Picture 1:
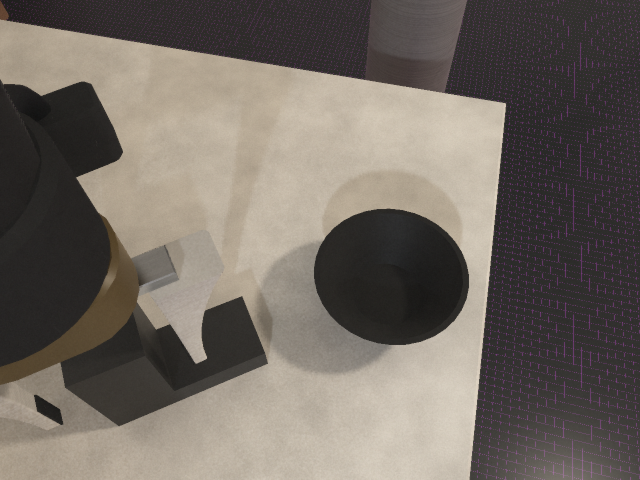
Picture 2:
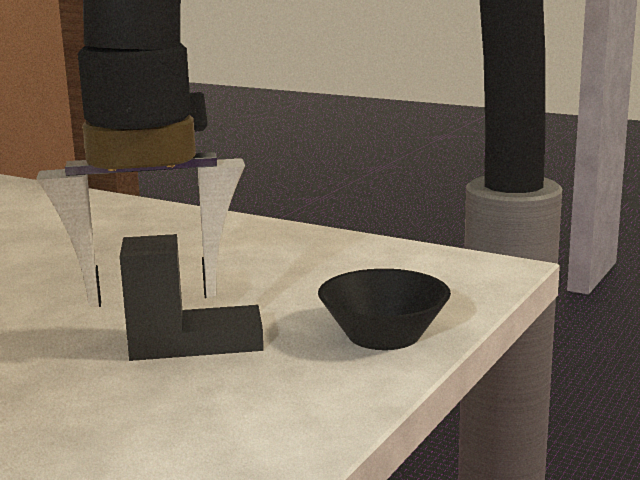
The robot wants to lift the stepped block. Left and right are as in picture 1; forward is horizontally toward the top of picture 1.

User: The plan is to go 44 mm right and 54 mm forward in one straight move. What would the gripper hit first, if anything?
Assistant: The stepped block
